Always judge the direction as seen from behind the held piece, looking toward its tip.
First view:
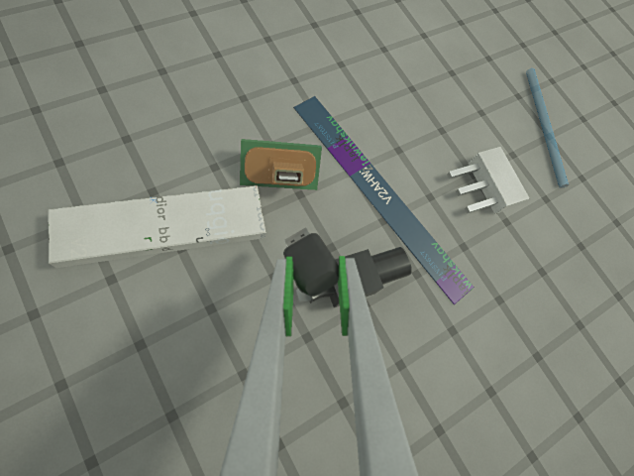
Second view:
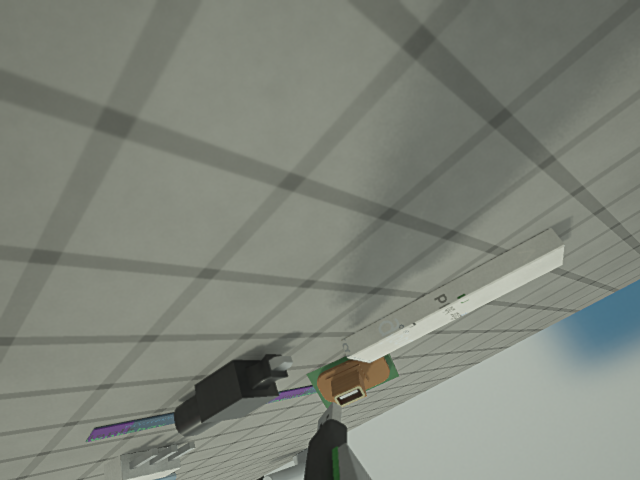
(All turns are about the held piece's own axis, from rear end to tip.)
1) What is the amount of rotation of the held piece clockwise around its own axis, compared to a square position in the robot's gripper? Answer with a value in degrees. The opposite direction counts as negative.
-26

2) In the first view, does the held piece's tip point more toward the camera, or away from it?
away
